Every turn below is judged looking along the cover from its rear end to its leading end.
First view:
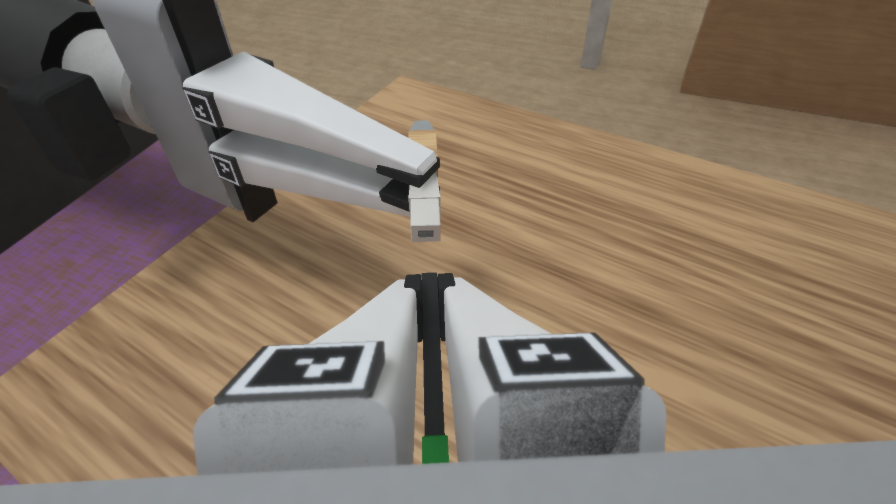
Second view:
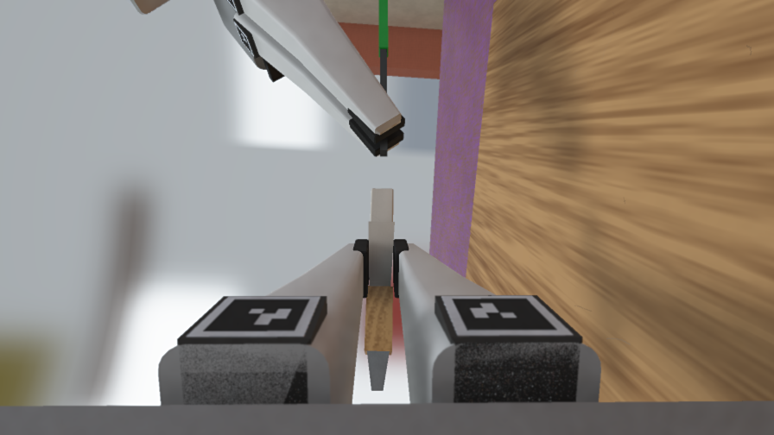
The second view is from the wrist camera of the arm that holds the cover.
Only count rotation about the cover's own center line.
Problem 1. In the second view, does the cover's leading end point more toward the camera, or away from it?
Away
